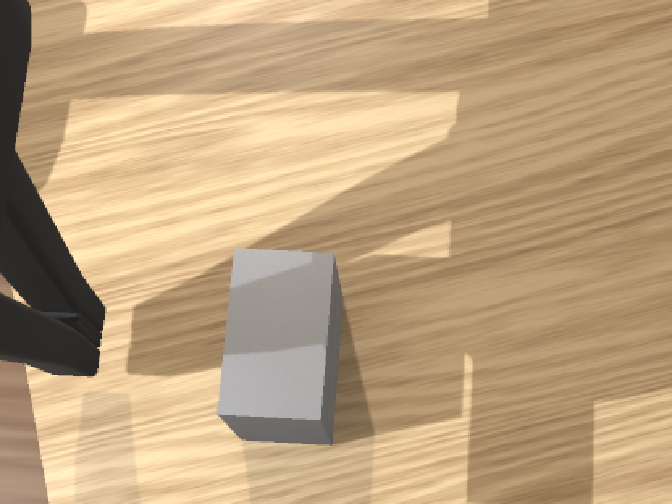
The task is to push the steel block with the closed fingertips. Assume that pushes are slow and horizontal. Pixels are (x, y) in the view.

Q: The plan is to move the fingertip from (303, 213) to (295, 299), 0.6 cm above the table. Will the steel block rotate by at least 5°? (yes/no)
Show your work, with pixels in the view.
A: In the view, it goes mostly down.
The center of mass is at (285, 351). Projected to the push's height, it's at (291, 363).
The push's line passes through the center of mass.
Pushing down, through the center of mass, slides it with almost no turn.
Answer: no
